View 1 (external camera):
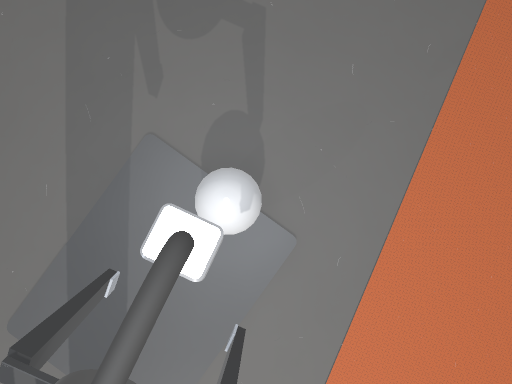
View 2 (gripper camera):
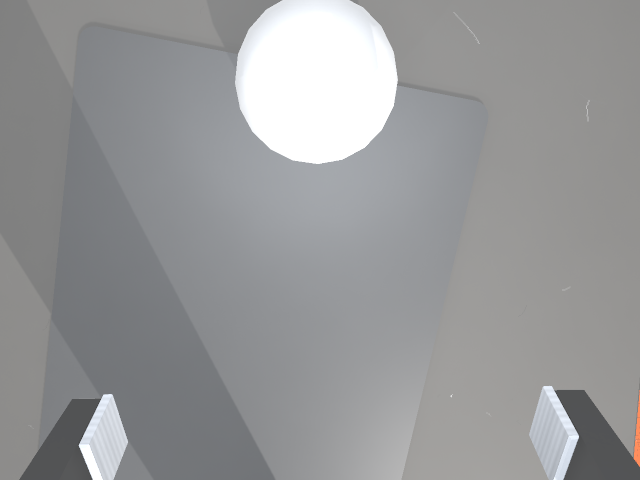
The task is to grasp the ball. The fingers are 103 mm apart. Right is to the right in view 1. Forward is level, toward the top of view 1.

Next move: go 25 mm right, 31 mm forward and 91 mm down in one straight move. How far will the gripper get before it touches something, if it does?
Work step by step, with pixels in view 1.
Path of the gripper's tip: [174, 306] to [214, 257]
Height above the table: 152 mm to 61 mm
Nothing is in the way.
Answer: All the way
